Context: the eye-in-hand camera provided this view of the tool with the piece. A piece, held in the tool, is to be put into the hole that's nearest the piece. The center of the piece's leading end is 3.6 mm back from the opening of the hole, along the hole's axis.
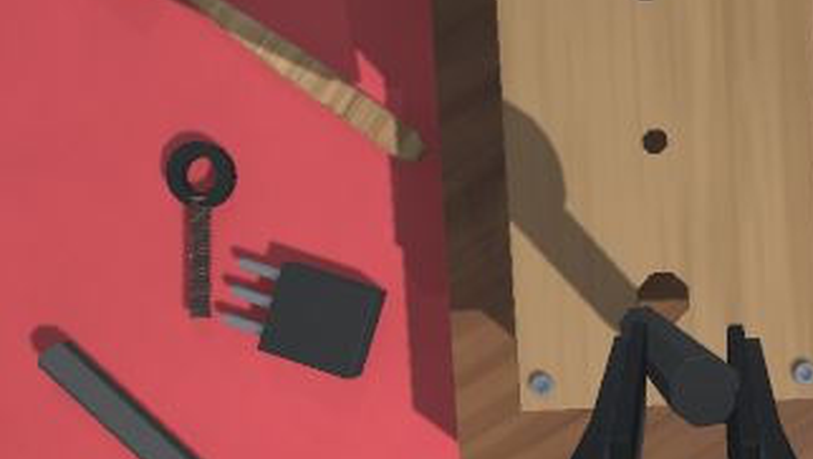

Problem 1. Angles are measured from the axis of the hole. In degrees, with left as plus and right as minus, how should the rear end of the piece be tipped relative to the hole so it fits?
+10°
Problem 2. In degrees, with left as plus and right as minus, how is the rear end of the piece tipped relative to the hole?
-10°
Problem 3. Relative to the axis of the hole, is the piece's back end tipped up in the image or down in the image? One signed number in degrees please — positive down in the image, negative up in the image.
2
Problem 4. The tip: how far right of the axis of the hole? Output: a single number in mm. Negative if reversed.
-4.2
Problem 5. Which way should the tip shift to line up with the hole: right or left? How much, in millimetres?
4.2 mm right
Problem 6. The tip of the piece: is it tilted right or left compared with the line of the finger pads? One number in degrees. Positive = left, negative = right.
10
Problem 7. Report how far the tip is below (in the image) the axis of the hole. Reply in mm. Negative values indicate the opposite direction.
6.3
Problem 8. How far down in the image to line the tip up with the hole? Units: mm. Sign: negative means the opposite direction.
-6.3
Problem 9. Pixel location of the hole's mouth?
(662, 297)
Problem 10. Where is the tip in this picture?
(642, 328)
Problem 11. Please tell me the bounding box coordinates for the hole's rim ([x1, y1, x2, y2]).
[637, 272, 688, 323]
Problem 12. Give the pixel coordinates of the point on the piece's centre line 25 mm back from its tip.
(658, 344)
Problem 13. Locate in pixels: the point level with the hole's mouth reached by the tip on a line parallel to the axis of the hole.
(643, 327)
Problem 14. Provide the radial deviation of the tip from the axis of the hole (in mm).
7.6
